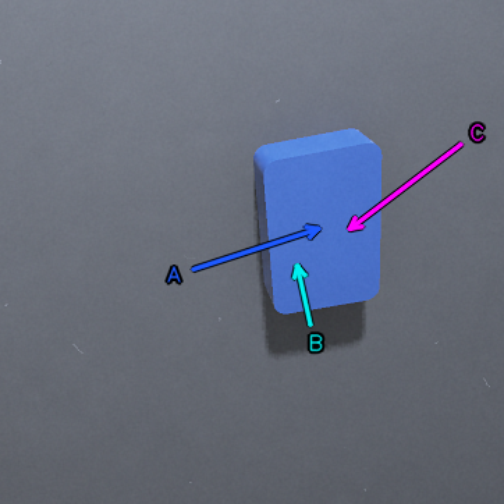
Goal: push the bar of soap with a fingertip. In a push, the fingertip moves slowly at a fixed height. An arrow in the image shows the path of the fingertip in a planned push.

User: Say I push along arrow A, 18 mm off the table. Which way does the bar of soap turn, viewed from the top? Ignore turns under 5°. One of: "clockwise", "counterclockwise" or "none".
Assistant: none
